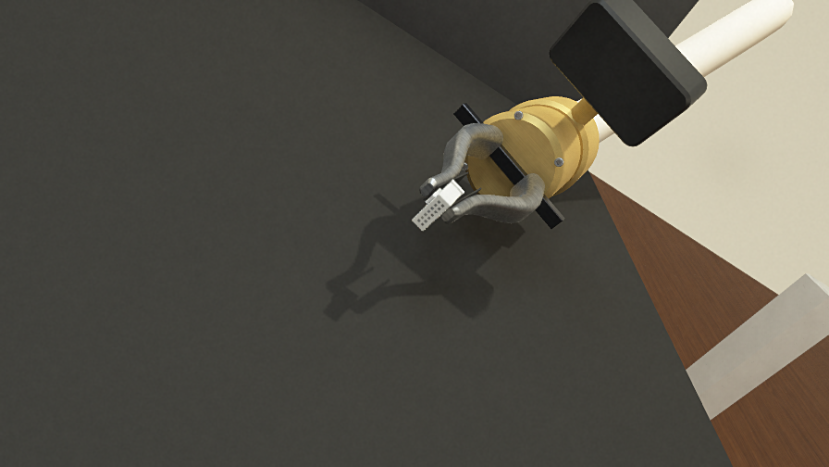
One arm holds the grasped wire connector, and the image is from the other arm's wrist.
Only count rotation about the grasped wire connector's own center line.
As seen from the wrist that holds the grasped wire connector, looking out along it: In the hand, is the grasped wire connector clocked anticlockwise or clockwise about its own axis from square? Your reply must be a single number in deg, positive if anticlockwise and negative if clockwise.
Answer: 0

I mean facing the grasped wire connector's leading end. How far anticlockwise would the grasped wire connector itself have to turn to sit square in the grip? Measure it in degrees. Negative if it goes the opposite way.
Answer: 0

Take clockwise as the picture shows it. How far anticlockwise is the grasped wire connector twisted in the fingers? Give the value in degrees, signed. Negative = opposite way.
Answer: 0
